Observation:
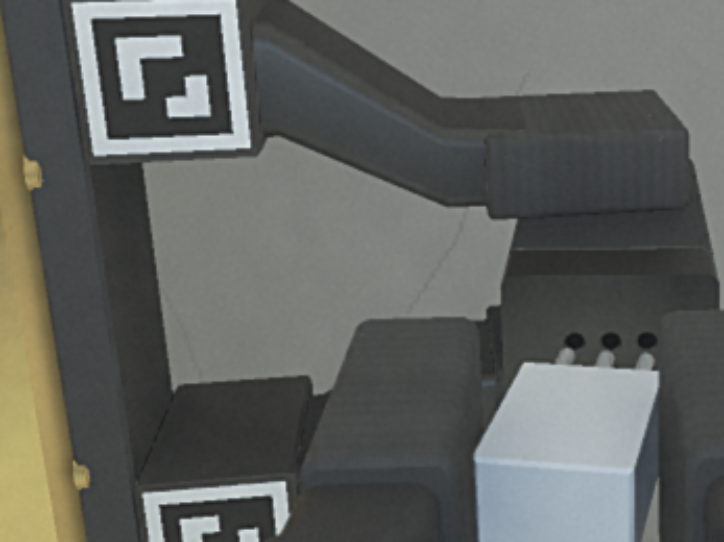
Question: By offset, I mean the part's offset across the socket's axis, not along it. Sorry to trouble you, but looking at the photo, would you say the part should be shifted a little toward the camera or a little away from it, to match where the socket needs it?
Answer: away
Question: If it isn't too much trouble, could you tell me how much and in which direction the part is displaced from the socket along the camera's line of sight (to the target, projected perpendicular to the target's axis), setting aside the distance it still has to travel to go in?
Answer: 3.5 mm toward the camera
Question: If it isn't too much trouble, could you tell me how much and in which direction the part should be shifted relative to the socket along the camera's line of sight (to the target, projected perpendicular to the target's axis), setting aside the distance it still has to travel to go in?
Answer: 3.5 mm away from the camera
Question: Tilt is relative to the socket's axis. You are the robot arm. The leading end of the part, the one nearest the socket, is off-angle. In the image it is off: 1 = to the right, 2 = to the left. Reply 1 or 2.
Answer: 1
